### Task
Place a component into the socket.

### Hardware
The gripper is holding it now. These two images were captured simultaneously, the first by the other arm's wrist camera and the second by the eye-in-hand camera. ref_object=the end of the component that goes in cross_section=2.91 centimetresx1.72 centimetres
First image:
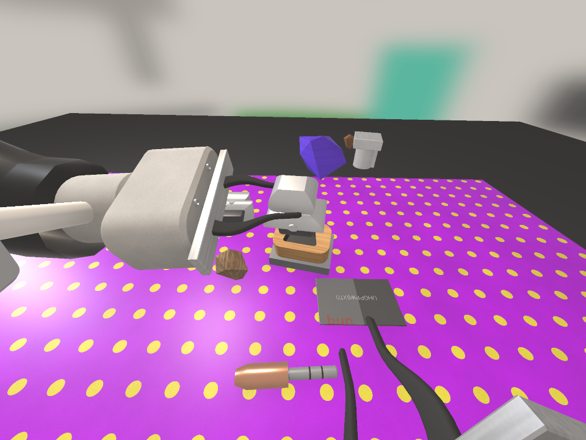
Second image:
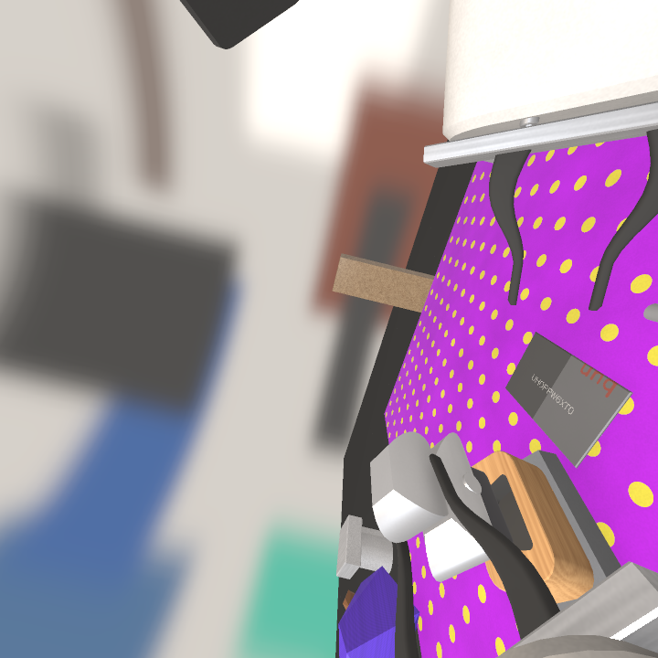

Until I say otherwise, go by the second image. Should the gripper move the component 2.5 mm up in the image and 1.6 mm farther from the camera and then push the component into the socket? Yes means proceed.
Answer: No. Twist the component 3° clockwise, as seen from its tail end. Then make that move, and push it straight in.
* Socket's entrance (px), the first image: [301, 235]
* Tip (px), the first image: [297, 227]
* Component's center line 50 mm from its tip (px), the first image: [292, 183]
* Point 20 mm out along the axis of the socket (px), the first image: [300, 221]
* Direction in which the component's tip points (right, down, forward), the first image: [0.08, 0.61, 0.79]
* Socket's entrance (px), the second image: [502, 514]
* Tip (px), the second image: [484, 513]
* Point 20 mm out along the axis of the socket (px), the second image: [464, 498]
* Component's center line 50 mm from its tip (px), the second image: [382, 475]
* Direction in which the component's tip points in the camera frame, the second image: [0.89, 0.42, 0.19]
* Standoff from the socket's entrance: 10.7 mm
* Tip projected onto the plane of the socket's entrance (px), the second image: [504, 521]
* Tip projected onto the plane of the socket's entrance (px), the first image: [297, 234]
